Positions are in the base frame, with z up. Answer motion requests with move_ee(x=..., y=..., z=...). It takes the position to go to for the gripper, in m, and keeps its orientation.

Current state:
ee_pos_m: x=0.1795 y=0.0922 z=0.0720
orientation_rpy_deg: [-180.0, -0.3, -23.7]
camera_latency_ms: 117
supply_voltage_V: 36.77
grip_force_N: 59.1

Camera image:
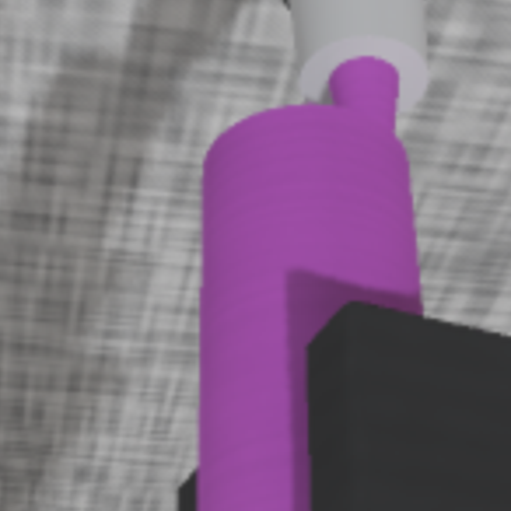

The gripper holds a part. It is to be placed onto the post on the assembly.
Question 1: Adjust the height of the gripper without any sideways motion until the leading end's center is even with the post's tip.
move_ee(x=0.1795, y=0.0922, z=0.0718)
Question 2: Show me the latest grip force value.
59.1 N
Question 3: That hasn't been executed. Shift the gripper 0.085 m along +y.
move_ee(x=0.1795, y=0.1772, z=0.0720)
